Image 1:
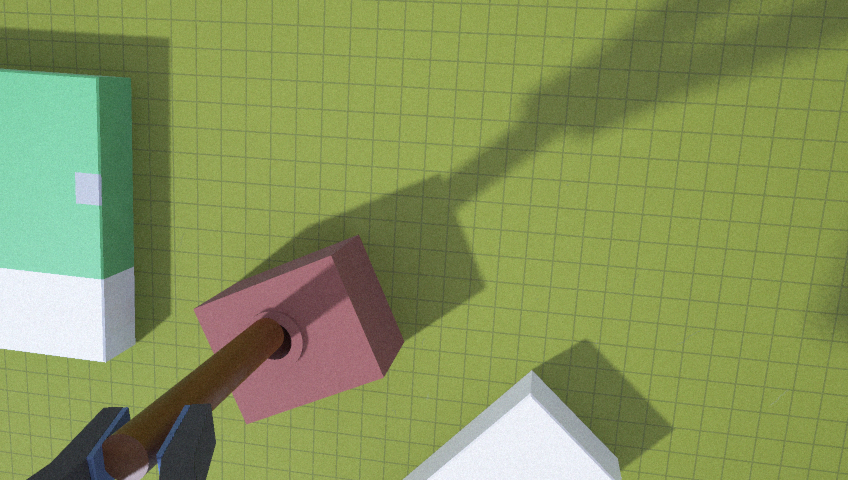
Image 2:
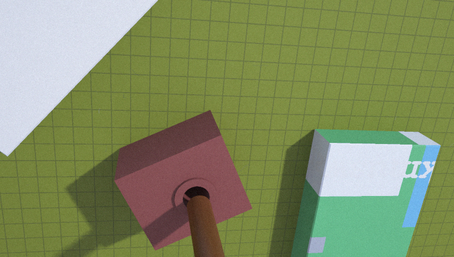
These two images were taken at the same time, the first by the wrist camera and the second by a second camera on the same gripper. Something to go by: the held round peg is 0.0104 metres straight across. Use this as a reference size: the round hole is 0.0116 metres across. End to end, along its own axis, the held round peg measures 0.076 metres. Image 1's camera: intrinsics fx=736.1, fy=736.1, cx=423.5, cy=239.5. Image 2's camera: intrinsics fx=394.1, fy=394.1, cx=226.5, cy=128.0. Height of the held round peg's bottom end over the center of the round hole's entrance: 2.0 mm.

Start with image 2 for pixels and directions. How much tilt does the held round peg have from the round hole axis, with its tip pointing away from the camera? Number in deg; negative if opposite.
0
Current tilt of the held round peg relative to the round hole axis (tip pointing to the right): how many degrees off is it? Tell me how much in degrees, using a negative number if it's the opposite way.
0
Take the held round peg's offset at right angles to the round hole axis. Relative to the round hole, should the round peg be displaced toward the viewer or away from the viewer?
Toward the viewer
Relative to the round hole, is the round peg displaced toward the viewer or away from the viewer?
Away from the viewer
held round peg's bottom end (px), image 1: [267, 334]
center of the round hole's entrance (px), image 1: [272, 341]
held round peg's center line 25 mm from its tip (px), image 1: [231, 365]
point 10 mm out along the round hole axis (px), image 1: [260, 352]
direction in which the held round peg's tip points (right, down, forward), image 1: [0.16, -0.20, 0.97]
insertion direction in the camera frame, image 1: [0.16, -0.20, 0.97]
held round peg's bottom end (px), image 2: [198, 206]
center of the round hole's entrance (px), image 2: [196, 198]
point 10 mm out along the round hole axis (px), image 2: [198, 211]
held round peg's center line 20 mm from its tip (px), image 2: [204, 234]
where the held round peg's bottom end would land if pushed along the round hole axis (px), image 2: [198, 203]
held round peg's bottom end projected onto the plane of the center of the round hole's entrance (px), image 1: [269, 332]
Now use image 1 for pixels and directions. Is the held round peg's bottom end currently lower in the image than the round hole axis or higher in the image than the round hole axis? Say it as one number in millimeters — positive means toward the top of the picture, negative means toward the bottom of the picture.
2.7
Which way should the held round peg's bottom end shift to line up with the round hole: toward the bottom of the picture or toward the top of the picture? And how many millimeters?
2.7 mm down
